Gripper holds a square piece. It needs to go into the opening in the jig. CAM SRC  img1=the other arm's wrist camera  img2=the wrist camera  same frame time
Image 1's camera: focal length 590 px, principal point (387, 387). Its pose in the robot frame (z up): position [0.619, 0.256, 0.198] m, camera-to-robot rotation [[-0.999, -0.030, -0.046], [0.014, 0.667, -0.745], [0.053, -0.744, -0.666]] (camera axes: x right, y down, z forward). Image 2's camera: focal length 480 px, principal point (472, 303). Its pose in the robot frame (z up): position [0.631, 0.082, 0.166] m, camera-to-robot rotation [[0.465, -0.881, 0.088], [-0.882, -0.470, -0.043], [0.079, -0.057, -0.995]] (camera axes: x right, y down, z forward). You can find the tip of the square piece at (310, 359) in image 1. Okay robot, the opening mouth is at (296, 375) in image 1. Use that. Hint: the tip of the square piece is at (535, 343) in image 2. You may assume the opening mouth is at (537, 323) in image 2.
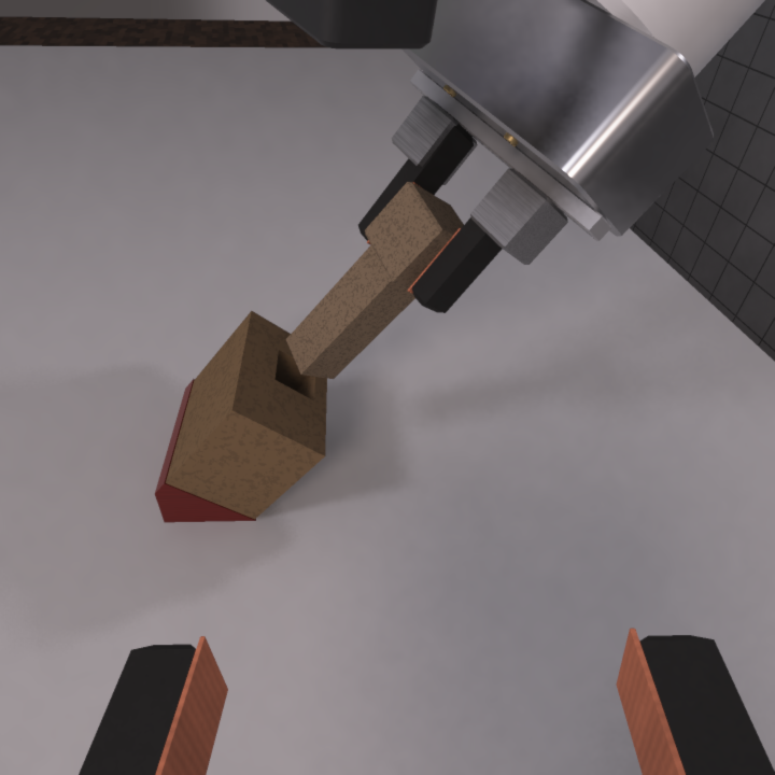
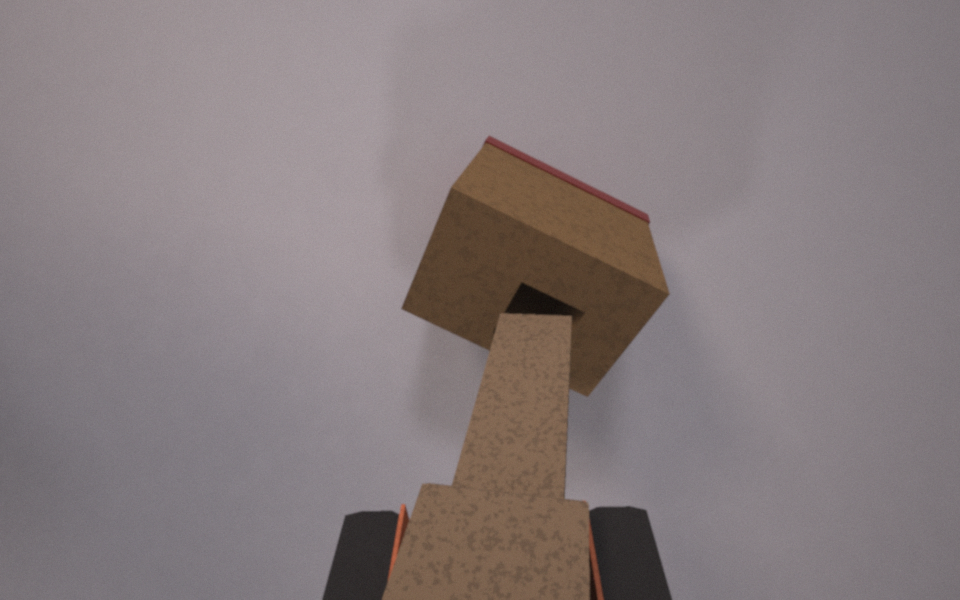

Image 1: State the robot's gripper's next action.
Turn the square piece 28° clockwise, as seen from its back end. Then push it straight in.
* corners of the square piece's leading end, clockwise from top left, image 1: (285, 339), (318, 345), (333, 379), (300, 374)
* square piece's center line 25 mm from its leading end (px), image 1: (345, 322)
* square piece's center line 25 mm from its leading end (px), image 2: (526, 405)
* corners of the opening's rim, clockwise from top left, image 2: (521, 281), (585, 312), (551, 361), (492, 333)
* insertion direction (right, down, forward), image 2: [0.20, -0.50, 0.84]
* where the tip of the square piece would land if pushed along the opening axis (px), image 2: (538, 323)
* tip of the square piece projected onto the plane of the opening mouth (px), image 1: (296, 374)
